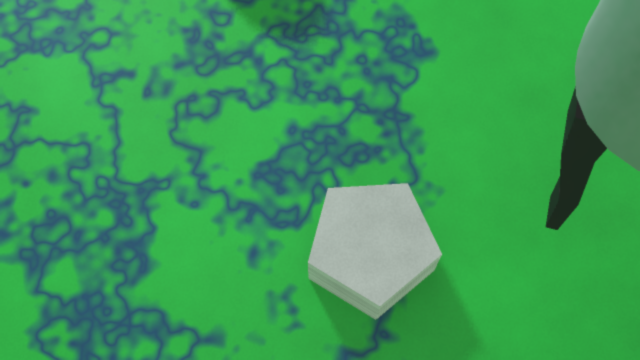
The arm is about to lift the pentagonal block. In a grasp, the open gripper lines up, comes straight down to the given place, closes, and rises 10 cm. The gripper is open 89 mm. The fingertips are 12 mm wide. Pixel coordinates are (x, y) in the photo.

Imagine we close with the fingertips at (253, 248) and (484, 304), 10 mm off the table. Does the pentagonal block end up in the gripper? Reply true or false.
true
